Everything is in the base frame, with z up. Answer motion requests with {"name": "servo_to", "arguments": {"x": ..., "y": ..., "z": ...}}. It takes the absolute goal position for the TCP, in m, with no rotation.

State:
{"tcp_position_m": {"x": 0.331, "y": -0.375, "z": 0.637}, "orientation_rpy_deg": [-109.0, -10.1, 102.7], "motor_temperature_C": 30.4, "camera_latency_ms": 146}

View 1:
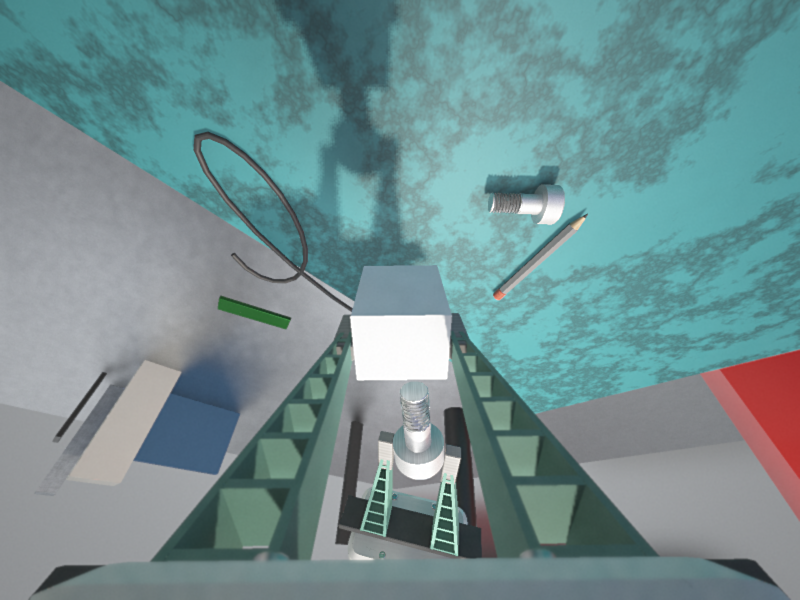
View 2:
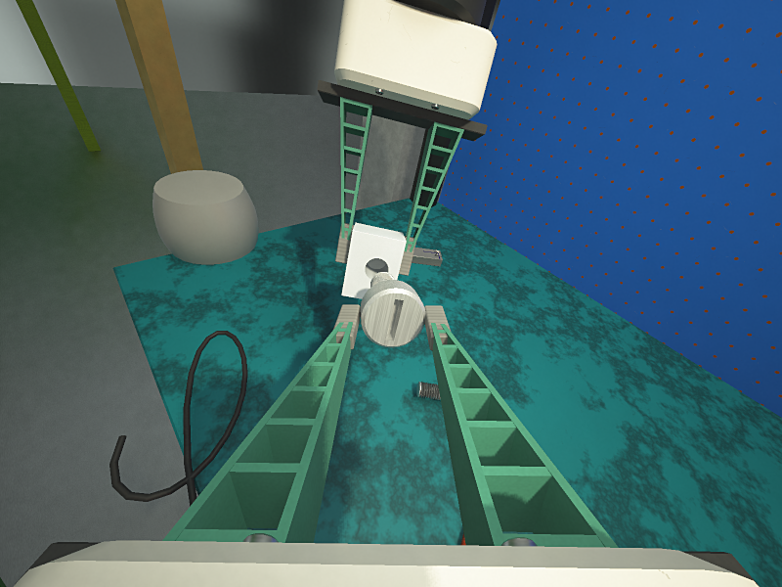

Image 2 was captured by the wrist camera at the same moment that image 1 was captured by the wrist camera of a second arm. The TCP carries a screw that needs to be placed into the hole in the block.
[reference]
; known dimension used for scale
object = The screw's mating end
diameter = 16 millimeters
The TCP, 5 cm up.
{"name": "servo_to", "arguments": {"x": 0.331, "y": -0.375, "z": 0.687}}
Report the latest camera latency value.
146 ms
